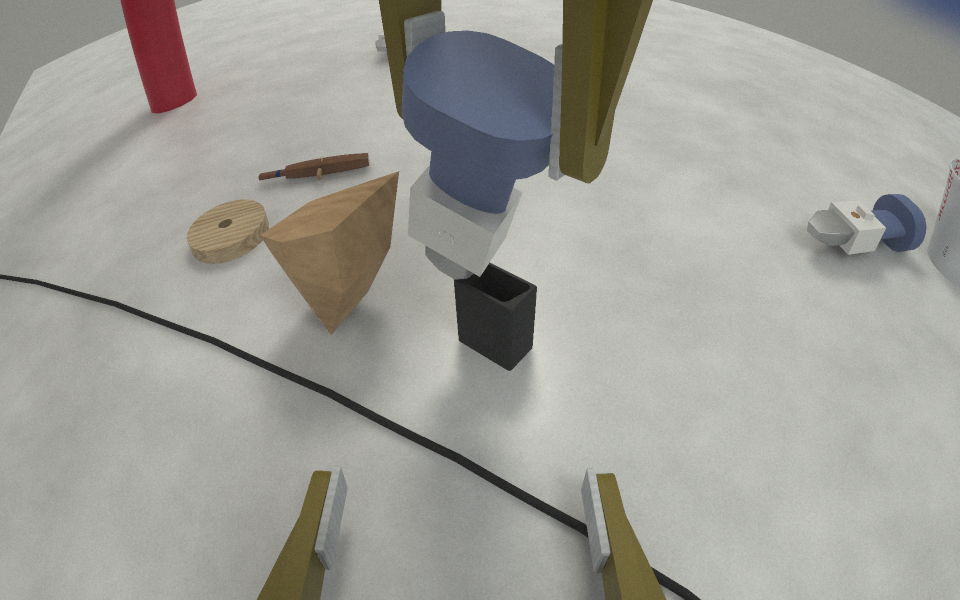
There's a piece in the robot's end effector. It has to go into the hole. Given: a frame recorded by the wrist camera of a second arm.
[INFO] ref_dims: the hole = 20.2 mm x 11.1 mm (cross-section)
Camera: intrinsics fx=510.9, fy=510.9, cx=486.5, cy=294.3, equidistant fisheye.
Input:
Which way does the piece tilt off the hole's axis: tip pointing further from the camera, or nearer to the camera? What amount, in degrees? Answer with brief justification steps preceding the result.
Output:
If it were straight, the piece would be seen about 49° from end-on
It's seen about 28° from end-on
Its rear end leans 49 - 28 = 21° nearer to the camera, so its tip points further from the camera
=> further, 21°
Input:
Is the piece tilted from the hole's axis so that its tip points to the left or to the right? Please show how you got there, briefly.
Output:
Tip at [450, 269]
50 mm back along its center line: [471, 169]
If it were straight, that would be at [439, 121]
The difference has a component of 31.6 px to the right
At about 4.16 px/mm, that's 31.6 / 4.16 = 7.6 mm
Its rear end leans asin(7.6 / 50) = 9° that way, so its tip points to the left
=> left
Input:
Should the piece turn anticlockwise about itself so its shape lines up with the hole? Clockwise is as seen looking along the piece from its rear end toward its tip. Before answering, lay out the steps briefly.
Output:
Across its tip, its midline runs from [438, 262] to [462, 276]
Matched to the hole, that would run from [440, 260] to [460, 278]
So it's rolled about 11° anticlockwise
=> no
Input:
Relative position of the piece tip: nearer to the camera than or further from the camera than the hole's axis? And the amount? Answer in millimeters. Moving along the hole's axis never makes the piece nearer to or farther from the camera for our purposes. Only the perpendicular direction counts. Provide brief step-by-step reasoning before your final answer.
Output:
Tip at [450, 269], hole at [495, 282]
Gap along the axis ≈ 1.7 mm
Pushed straight in, it lands at [450, 273]
Its miss has a component of 11.0 px further from the camera
Scale that way ≈ 2.15 px/mm
Offset = 11.0 / 2.15 = 5.1 mm
=> further, 5.1 mm
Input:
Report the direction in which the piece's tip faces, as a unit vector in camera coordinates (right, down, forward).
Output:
[-0.16, 0.41, 0.90]
